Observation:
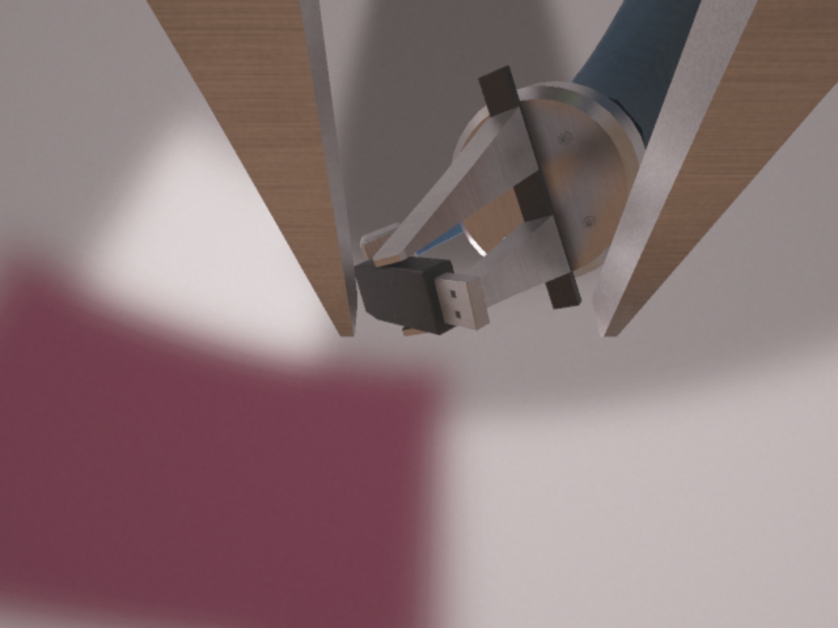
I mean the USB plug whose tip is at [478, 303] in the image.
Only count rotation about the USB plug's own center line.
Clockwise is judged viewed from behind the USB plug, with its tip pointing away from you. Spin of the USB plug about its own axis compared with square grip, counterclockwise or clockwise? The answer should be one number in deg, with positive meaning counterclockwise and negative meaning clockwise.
3.3

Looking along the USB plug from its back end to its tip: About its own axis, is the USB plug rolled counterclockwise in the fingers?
Yes

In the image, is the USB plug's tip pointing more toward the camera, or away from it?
Toward
